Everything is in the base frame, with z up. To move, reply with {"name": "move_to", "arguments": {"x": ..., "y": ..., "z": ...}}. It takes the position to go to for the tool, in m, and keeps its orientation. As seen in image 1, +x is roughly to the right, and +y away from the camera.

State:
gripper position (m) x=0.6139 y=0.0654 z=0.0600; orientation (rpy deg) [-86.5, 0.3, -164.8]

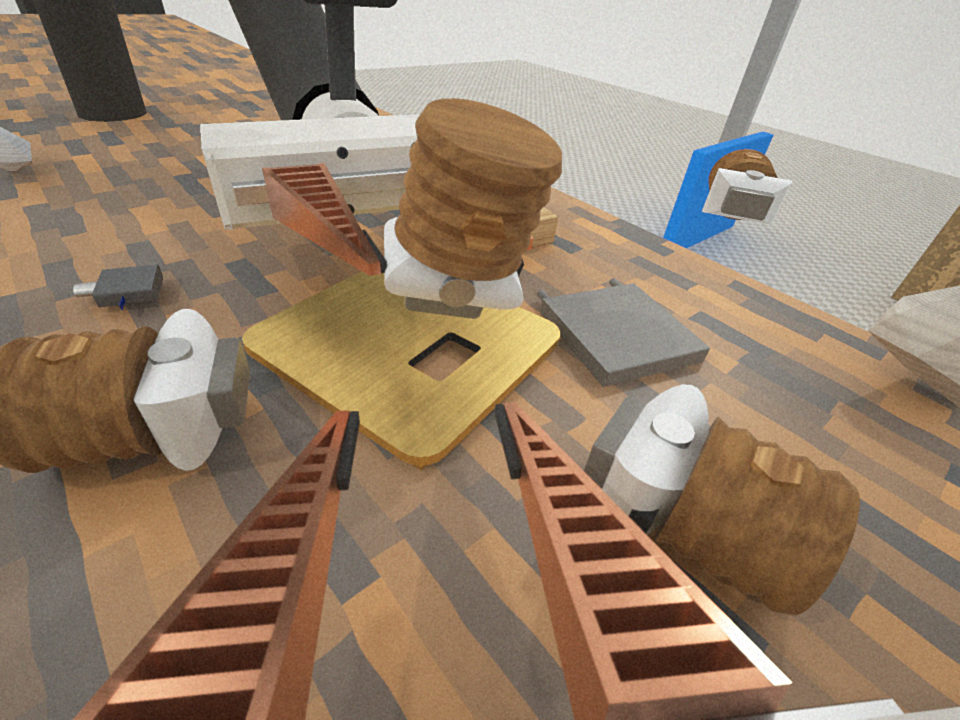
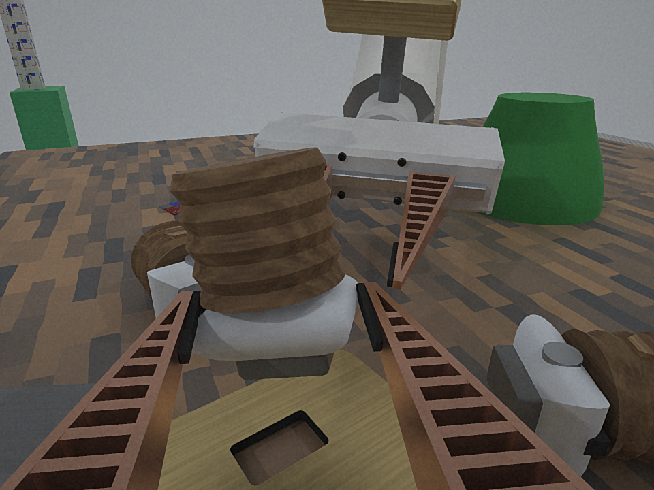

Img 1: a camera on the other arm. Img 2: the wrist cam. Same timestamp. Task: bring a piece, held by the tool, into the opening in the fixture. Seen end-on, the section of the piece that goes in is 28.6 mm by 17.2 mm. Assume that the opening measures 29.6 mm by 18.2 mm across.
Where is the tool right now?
x=0.6139 y=0.0654 z=0.0600
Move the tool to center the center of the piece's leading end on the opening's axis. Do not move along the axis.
{"name": "move_to", "arguments": {"x": 0.6172, "y": 0.0702, "z": 0.0600}}
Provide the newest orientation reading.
[-86.5, 0.3, -164.8]
